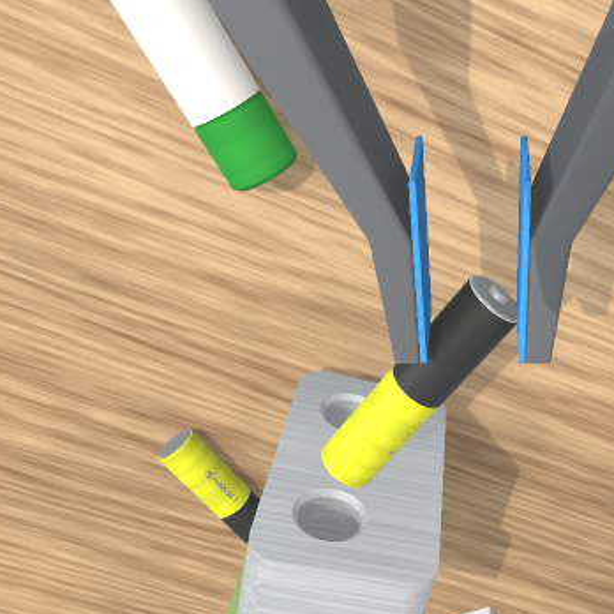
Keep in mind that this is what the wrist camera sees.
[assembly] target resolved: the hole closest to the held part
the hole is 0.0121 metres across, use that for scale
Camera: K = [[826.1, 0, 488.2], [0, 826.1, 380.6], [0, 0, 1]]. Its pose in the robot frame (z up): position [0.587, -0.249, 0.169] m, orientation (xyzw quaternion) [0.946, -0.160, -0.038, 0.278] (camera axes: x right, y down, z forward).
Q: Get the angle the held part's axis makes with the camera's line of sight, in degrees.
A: 54
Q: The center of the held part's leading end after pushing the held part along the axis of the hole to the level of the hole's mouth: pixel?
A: (334, 512)
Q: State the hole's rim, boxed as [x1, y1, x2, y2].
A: [298, 492, 362, 537]
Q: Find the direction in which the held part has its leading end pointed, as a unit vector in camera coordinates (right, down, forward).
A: [-0.62, 0.65, 0.43]
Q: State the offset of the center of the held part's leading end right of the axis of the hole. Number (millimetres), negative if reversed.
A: 1
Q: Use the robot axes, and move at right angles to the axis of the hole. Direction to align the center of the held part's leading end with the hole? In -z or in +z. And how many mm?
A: 1 mm +z
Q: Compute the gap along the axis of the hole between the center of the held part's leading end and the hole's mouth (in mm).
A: 11
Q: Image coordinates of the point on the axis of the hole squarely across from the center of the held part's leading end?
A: (340, 467)
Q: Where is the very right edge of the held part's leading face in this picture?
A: (368, 478)
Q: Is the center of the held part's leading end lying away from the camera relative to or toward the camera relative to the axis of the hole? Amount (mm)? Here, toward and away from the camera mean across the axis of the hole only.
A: 1 mm away
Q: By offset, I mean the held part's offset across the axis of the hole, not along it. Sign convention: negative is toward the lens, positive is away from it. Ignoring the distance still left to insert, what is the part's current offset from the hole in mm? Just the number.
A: 1
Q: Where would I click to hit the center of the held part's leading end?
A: (345, 465)
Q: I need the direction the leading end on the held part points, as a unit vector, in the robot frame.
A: [-0.84, -0.54, -0.02]
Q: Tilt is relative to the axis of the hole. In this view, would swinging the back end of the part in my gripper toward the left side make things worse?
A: No
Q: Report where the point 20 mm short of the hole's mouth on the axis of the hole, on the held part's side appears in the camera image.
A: (348, 430)
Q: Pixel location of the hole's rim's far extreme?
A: (335, 493)
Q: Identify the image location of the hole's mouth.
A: (330, 514)
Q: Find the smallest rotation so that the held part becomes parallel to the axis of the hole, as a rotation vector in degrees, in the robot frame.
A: [-1, 1, 24]
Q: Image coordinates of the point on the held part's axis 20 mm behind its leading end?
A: (409, 394)
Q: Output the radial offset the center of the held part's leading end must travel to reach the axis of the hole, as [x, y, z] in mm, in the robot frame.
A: [-0.6, 0.4, 0.8]
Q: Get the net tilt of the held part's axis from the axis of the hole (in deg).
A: 24
